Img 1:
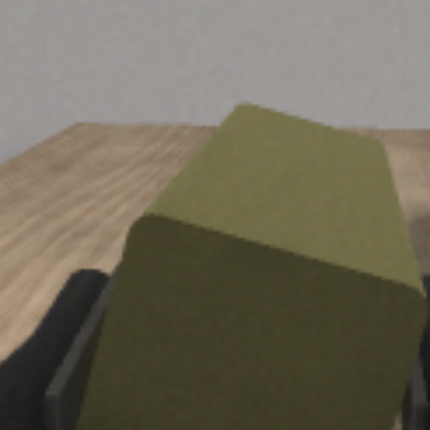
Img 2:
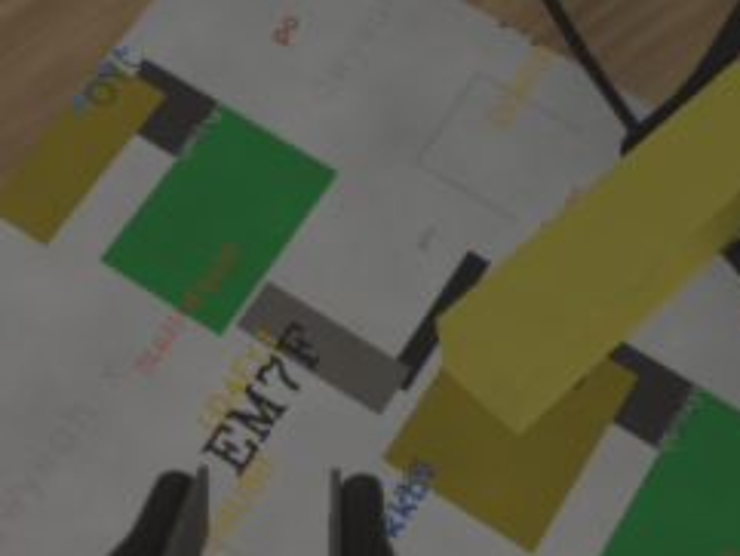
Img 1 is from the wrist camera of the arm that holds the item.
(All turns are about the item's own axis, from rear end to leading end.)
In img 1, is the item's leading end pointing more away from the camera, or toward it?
Away

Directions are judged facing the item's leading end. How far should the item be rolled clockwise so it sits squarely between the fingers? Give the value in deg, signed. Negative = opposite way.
15

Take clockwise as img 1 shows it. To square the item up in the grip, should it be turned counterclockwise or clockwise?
Counterclockwise

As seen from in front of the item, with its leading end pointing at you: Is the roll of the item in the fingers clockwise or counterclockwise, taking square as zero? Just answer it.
Counterclockwise

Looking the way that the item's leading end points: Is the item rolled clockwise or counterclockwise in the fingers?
Clockwise
